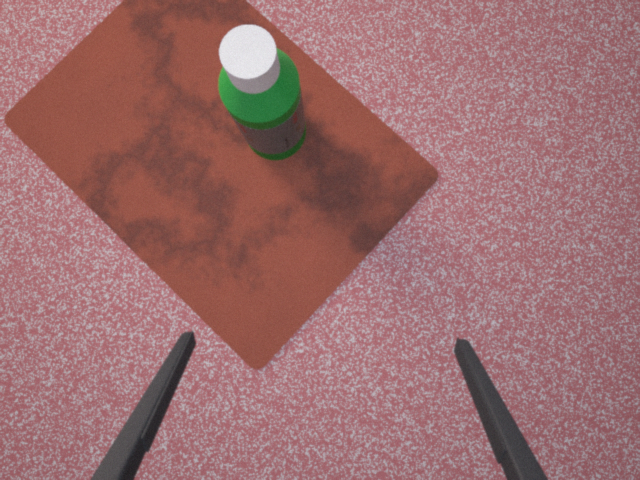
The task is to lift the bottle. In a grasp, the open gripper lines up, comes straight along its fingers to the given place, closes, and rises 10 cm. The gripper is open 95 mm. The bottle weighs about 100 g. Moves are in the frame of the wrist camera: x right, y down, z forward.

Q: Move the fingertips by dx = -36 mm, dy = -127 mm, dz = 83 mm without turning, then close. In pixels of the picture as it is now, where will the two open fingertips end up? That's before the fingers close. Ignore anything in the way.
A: [184, 89] and [341, 92]

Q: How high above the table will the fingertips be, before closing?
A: 59 mm

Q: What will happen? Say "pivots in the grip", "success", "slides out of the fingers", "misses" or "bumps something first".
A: success
